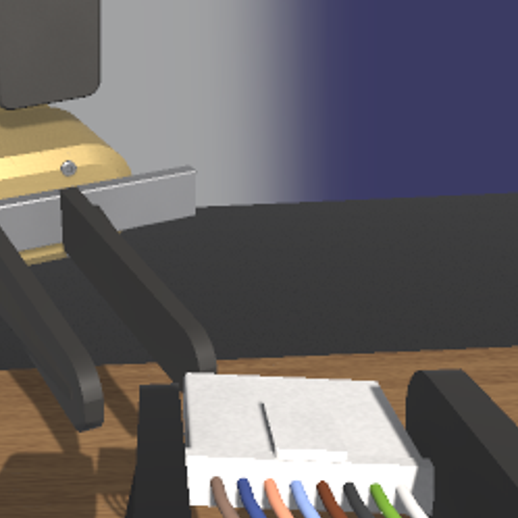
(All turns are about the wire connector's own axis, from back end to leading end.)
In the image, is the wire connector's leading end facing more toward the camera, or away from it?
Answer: Away
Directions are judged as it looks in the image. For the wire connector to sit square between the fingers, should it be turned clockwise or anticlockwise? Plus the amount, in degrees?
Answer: Anticlockwise, 5.5°
